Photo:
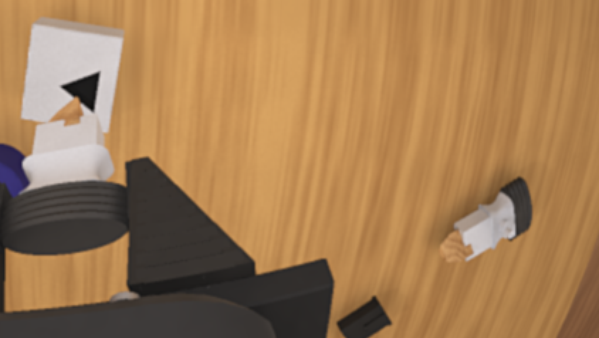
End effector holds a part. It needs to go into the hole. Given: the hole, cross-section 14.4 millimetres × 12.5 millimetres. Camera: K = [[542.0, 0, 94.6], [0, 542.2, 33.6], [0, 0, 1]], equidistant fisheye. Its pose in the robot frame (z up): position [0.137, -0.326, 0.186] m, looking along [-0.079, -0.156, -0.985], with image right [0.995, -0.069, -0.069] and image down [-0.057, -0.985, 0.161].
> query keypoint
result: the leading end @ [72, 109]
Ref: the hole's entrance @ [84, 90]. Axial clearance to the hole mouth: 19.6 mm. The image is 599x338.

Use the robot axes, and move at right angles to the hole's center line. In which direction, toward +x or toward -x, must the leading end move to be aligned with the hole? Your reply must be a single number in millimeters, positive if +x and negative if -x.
1.8

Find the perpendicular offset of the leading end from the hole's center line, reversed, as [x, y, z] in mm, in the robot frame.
[1.8, 0.2, 0.0]

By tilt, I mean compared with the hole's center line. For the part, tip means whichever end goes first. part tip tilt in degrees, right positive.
-9.5

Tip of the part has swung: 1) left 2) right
1

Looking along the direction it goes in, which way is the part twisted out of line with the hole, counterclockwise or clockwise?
It's twisted 22.3° counterclockwise out of line.

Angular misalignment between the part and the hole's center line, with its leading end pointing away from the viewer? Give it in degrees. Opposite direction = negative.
-18.1

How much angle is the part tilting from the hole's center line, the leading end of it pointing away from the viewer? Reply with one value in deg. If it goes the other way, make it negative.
-18.1

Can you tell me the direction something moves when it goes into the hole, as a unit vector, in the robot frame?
[0.00, 0.00, -1.00]

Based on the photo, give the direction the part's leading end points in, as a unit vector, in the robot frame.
[-0.03, 0.35, -0.94]

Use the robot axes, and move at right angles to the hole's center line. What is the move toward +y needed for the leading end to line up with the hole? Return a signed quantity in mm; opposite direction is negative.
0.2

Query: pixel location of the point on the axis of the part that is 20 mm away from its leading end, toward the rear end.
[69, 155]

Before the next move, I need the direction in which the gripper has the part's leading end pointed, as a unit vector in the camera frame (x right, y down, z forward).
[0.01, -0.49, 0.87]

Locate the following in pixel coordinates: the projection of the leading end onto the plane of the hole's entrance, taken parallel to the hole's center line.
[78, 91]
